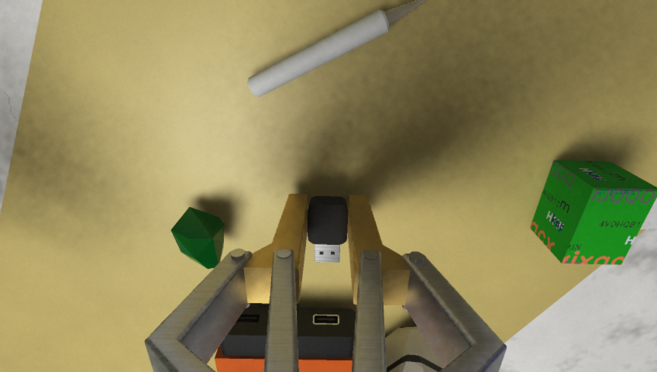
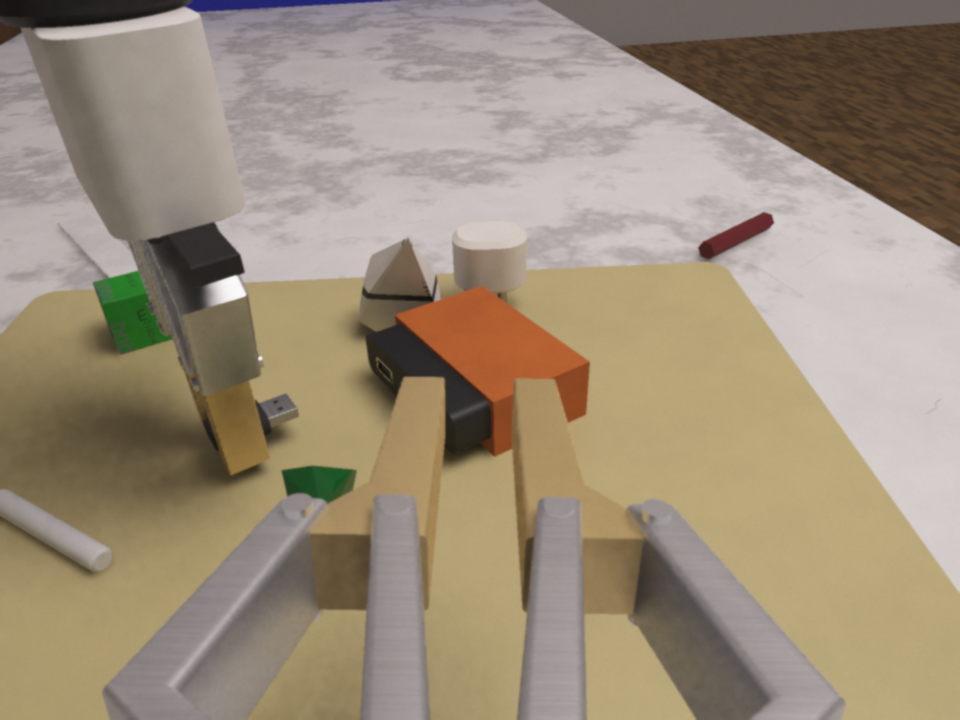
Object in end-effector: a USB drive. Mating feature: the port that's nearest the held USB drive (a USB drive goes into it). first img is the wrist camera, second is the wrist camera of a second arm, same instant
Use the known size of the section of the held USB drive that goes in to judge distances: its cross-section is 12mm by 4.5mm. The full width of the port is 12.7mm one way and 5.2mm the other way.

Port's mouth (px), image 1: (326, 319)
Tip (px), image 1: (327, 259)
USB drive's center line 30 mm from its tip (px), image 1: (327, 206)
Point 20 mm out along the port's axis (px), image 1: (326, 291)
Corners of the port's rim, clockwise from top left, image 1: (314, 315), (337, 315), (337, 323), (314, 323)
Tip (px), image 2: (292, 404)
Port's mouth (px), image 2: (384, 370)
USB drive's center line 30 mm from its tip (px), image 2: (217, 432)
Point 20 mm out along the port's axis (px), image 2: (340, 386)
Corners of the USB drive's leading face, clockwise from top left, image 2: (286, 392), (297, 407), (299, 417), (288, 401)
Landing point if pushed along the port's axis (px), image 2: (384, 370)
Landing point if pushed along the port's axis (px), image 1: (326, 319)
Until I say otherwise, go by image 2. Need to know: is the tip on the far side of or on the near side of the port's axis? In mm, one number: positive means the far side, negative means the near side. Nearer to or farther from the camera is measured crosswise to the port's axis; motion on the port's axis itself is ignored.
0.1
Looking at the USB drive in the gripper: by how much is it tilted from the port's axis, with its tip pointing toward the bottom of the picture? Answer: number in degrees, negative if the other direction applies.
0
